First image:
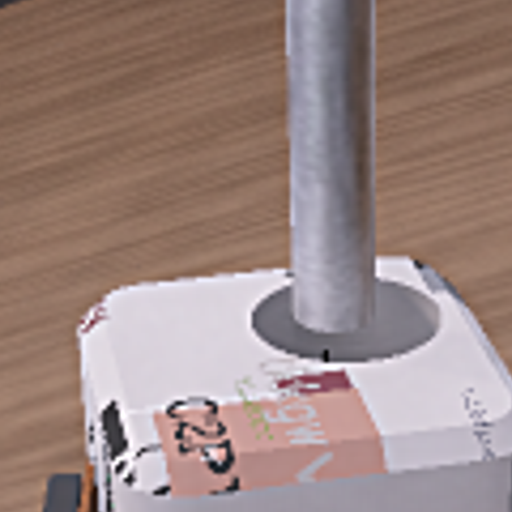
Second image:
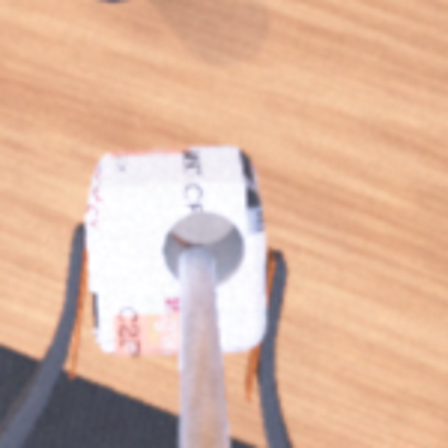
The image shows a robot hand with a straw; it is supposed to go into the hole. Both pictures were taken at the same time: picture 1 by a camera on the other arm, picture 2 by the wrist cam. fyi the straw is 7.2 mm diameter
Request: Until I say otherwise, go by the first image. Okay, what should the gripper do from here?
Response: It's lined up and straight, so push it straight in.
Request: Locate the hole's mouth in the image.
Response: [346, 317]
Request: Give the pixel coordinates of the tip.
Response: [334, 313]
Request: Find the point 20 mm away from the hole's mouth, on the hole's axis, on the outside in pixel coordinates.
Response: [344, 105]
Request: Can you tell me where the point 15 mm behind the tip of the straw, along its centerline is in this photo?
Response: [332, 153]
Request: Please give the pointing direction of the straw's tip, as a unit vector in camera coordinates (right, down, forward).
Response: [0.03, 0.85, 0.52]
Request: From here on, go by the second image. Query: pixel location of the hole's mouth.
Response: [204, 250]
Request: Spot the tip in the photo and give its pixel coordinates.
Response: [196, 263]
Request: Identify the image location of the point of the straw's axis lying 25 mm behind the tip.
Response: [198, 308]
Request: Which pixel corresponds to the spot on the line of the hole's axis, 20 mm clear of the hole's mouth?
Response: [206, 284]
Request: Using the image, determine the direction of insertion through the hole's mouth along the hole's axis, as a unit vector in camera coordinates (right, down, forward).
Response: [-0.01, -0.48, 0.88]
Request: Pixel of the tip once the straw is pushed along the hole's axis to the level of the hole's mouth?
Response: [196, 260]
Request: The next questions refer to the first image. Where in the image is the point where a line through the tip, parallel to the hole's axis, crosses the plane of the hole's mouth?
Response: [335, 329]
